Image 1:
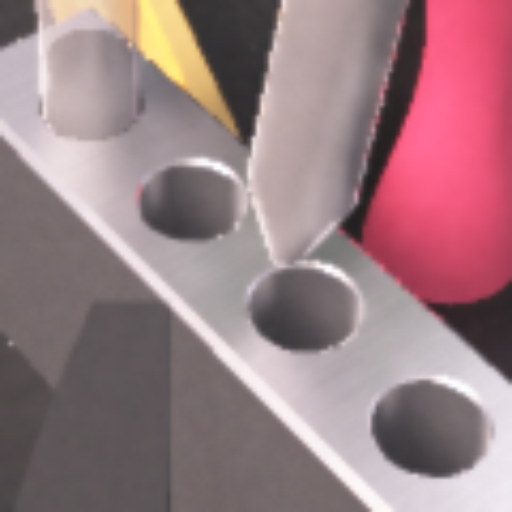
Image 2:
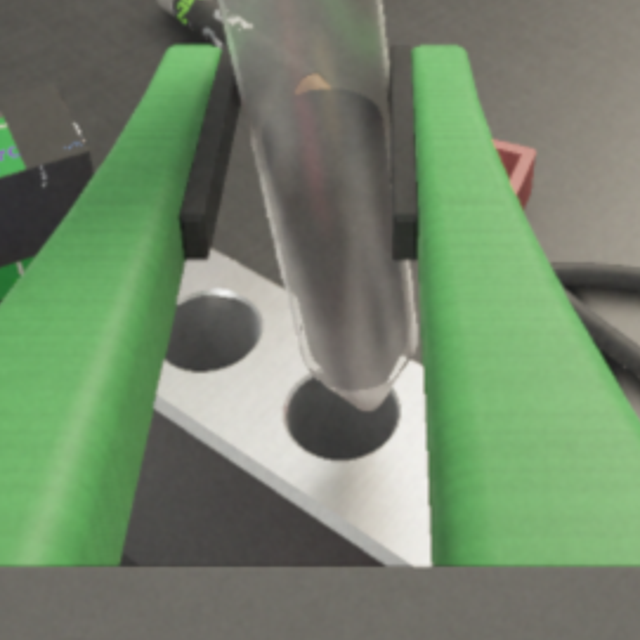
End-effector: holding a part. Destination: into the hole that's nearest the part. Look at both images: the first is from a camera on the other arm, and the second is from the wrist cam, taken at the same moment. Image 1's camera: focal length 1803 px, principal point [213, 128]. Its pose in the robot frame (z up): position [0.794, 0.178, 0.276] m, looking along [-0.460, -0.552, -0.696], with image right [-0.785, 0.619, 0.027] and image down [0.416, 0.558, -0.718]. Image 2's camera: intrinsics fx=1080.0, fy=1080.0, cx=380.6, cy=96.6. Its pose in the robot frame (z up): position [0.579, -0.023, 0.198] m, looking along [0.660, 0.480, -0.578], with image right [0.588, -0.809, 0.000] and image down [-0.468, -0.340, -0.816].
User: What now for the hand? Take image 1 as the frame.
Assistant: Tilt the part's rear end 6.0° left and 5.4° closer to the camera, pivoting on its bottom. Move the part 4 mm right and 4 mm closer to the camera. Then guide it straight in.
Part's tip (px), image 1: [285, 259]
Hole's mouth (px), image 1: [304, 306]
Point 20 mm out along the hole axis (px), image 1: [313, 218]
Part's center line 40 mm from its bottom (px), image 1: [331, 56]
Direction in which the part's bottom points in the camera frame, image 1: [-0.14, 0.77, 0.63]
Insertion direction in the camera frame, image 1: [-0.03, 0.72, 0.70]
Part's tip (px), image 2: [368, 398]
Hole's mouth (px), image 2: [341, 410]
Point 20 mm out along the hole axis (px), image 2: [339, 322]
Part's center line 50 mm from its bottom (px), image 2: [329, 167]
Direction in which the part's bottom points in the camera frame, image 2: [0.09, 0.74, 0.66]
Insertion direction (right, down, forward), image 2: [0.00, 0.82, 0.58]
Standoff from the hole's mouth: 6 mm
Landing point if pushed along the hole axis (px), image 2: [368, 425]
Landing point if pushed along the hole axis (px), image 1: [283, 286]
